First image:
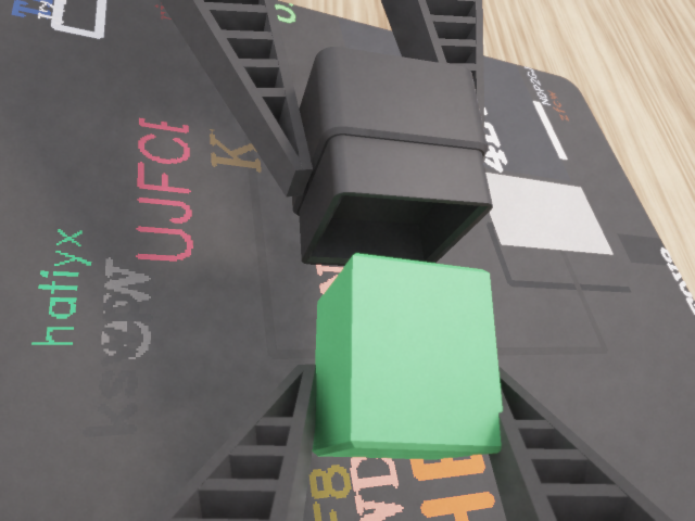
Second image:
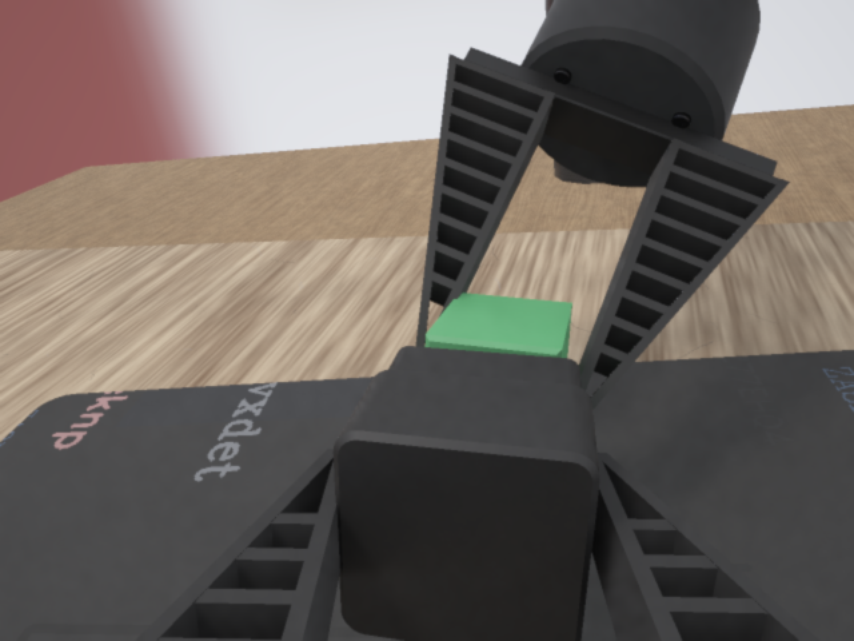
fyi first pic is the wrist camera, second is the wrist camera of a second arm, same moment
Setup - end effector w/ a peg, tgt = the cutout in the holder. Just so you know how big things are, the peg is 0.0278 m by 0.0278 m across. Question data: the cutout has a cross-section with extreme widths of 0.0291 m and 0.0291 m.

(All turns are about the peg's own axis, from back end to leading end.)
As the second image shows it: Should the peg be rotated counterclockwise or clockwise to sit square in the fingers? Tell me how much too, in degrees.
clockwise, 19 degrees
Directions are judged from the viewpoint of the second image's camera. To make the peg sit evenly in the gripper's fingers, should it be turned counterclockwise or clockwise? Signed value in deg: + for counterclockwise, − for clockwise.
-19
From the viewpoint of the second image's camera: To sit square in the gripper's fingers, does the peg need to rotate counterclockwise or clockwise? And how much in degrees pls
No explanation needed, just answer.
clockwise, 19 degrees
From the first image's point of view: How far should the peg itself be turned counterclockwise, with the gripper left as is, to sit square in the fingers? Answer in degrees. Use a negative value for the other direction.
19
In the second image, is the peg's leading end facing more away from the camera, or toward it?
toward
